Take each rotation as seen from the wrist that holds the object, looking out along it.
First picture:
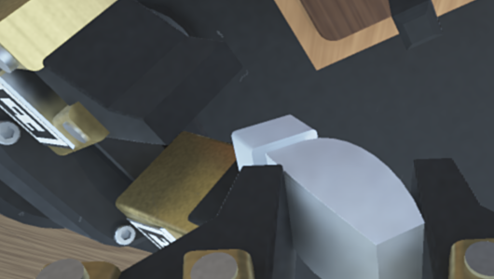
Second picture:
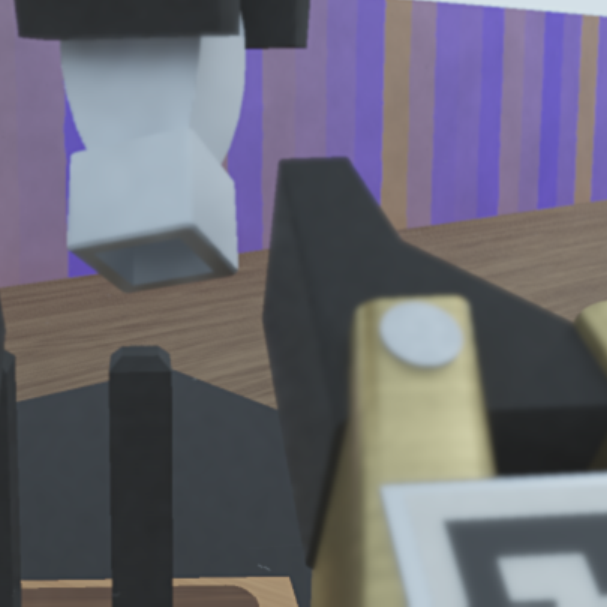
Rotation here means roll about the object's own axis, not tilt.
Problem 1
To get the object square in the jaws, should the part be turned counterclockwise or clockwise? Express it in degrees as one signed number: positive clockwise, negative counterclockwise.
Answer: +4
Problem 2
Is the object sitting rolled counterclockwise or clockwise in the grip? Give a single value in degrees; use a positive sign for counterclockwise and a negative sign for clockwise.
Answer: +4
